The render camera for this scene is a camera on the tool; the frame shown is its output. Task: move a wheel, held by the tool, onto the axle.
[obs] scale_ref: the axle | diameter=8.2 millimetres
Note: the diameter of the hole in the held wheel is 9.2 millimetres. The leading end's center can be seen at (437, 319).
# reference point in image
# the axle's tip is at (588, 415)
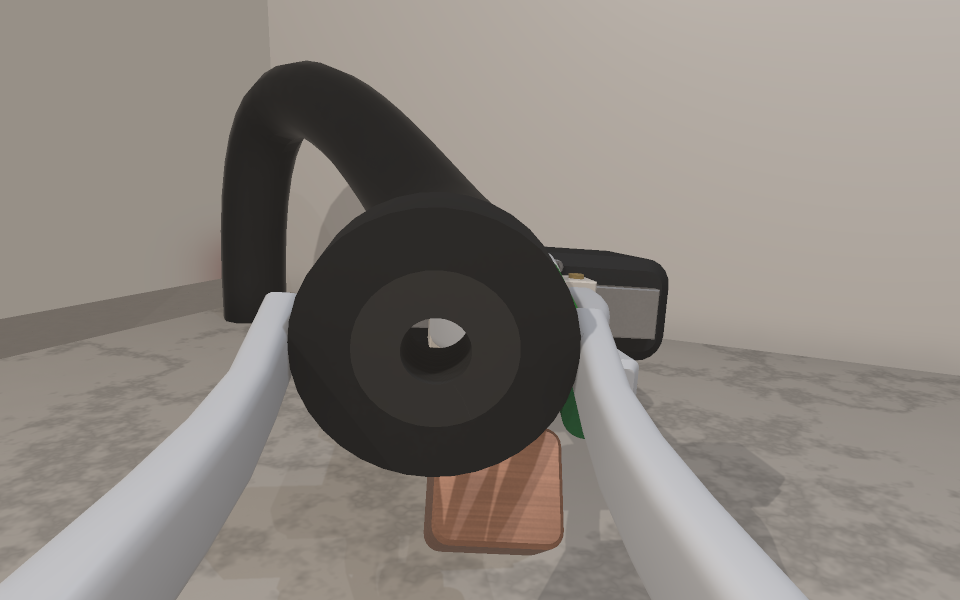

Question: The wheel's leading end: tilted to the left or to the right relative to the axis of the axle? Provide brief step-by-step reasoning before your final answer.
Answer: Leading end at (437, 319)
10 mm back along its center line: (436, 346)
If it were straight, that would be at (432, 341)
The difference has a component of 3.6 px to the right
At about 7.65 px/mm, that's 3.6 / 7.65 = 0.5 mm
Its tail end leans asin(0.5 / 10) = 3° that way, so its leading end points to the left
Answer: Left

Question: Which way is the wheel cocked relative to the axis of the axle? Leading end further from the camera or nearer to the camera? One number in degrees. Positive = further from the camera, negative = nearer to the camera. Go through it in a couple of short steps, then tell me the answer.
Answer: Leading end at (437, 319)
10 mm back along its center line: (436, 346)
If it were straight, that would be at (432, 341)
The difference has a component of 5.1 px further from the camera
At about 7.29 px/mm, that's 5.1 / 7.29 = 0.7 mm
Its tail end leans asin(0.7 / 10) = 4° that way, so its leading end points nearer to the camera
Answer: -4

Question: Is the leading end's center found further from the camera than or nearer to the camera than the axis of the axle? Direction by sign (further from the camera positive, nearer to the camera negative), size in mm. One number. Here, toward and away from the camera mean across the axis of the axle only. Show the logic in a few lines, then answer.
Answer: Leading end at (437, 319), axle at (588, 415)
Gap along the axis ≈ 1.7 mm
Pushed straight on, it lands at (438, 315)
Its miss has a component of 115.0 px nearer to the camera
Scale that way ≈ 6.2 px/mm
Offset = 115.0 / 6.2 = 18.5 mm
Answer: -18.5

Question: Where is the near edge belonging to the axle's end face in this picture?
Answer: (586, 390)

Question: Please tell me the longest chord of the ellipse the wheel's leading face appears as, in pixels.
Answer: 257

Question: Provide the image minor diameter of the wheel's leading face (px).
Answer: 239

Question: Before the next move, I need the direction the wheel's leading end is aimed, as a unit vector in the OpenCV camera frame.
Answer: [-0.06, -0.32, 0.95]

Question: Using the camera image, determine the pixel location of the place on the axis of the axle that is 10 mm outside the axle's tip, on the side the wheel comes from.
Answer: (599, 446)
